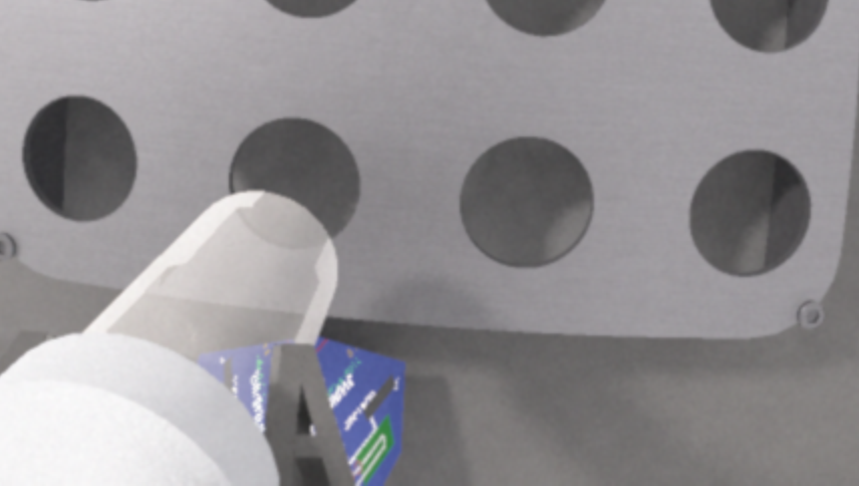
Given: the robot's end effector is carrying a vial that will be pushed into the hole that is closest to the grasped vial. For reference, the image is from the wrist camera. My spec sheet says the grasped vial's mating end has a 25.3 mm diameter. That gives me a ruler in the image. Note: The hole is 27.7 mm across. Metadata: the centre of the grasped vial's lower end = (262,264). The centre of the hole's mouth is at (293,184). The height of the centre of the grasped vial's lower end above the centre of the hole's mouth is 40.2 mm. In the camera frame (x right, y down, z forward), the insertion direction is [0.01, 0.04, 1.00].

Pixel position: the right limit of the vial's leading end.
(330,266)

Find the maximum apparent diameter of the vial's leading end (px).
138 px

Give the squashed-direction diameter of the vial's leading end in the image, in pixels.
125 px

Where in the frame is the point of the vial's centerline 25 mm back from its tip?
(226,319)

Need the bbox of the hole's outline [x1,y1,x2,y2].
[228, 117, 360, 249]

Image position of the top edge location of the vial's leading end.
(259,197)

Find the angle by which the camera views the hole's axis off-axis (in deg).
13 degrees

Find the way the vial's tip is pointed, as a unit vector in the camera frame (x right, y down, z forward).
[0.01, -0.04, 1.00]

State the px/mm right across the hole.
4.8

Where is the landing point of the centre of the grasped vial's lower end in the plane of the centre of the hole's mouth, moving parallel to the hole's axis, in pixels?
(301,218)

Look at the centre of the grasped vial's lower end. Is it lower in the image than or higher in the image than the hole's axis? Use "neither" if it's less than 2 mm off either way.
Lower

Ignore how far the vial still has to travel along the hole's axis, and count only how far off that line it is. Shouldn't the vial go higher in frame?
Yes

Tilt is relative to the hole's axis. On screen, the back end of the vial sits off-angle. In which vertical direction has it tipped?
Down

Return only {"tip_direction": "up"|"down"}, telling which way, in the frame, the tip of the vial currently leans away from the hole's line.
{"tip_direction": "up"}
